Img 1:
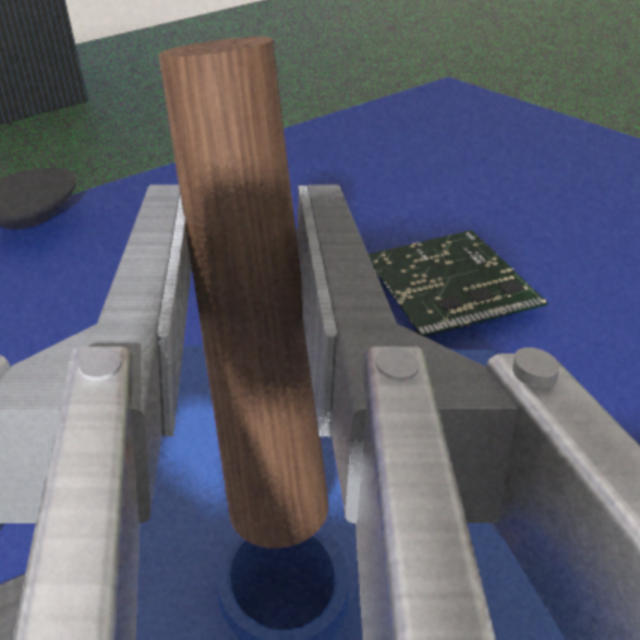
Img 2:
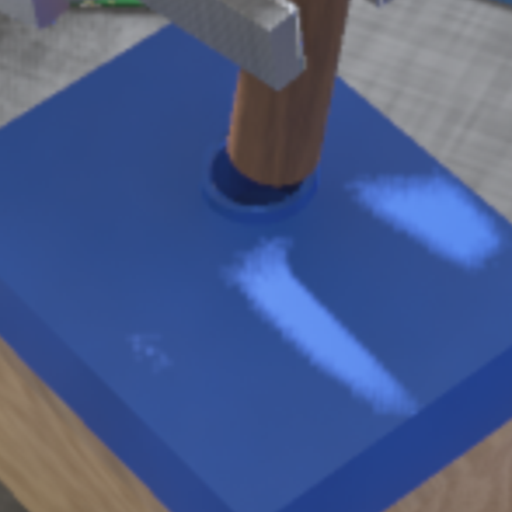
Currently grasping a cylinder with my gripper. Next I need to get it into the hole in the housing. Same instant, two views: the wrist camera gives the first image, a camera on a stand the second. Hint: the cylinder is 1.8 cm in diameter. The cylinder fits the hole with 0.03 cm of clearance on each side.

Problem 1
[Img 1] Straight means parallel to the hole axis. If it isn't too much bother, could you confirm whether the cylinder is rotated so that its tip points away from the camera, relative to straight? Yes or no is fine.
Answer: No

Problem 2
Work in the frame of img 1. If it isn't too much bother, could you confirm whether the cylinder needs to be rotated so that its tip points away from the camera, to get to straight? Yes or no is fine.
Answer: Yes

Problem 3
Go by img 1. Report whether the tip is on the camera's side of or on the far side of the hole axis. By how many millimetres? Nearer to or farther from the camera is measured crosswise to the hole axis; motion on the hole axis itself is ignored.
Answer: 5.1 mm to the far side

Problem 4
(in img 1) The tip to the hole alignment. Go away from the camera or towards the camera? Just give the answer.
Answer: Towards

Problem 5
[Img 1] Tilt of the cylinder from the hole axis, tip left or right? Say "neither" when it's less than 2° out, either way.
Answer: Right
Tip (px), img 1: (278, 506)
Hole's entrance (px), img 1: (282, 571)
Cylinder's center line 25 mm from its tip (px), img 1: (261, 381)
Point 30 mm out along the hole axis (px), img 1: (276, 441)
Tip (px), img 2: (274, 148)
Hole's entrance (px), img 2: (258, 167)
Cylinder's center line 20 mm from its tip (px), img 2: (285, 82)
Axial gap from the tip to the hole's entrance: 9.6 mm
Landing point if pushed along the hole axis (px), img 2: (276, 181)
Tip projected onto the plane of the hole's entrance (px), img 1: (280, 544)
